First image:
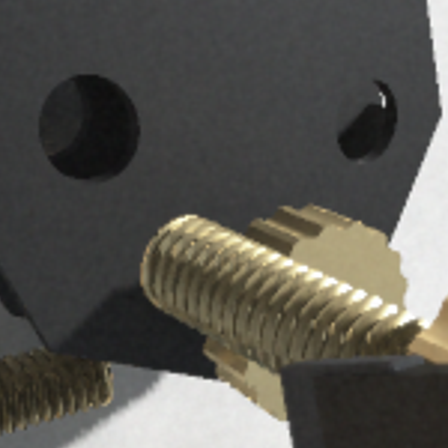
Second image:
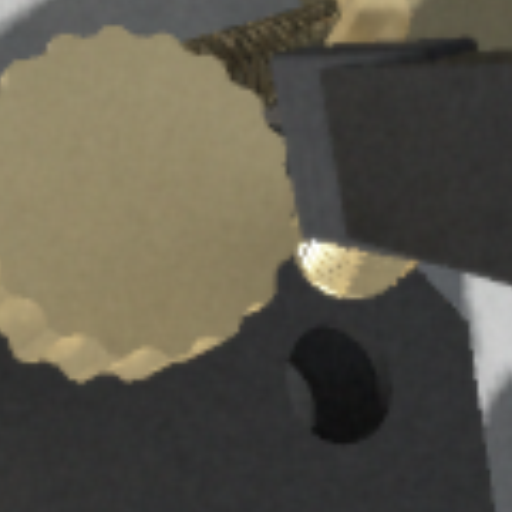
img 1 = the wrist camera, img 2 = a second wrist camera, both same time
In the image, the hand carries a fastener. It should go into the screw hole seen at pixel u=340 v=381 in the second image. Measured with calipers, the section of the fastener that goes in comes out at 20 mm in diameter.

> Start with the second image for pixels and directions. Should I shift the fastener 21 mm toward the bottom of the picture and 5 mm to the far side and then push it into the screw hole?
No. Swing the fastener's tail end 5° toward the bottom of the picture and 11° to the far side, pivoting on its tip. Then make that move, and slide it straight in.
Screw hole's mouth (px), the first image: (91, 130)
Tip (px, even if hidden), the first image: (179, 262)
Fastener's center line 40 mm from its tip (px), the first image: (332, 341)
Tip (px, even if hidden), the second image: (347, 240)
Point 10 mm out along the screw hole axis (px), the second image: (369, 370)
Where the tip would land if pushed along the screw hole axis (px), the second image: (271, 283)
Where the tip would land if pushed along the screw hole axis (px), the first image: (118, 227)
